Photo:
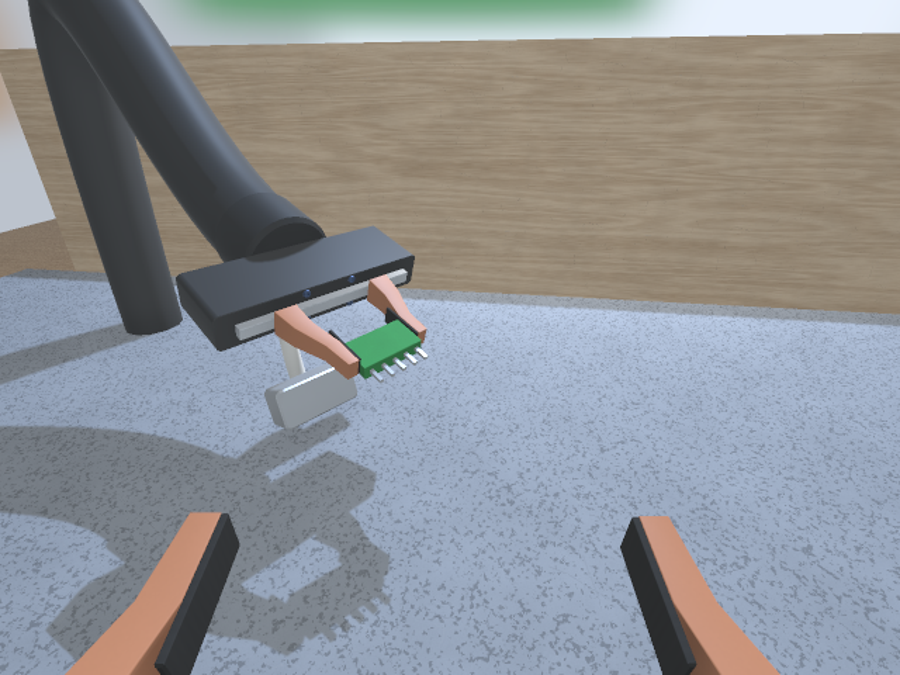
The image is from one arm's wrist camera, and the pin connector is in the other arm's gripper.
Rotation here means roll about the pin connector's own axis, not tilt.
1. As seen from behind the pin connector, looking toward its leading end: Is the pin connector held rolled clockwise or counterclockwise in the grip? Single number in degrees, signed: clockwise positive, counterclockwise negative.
6
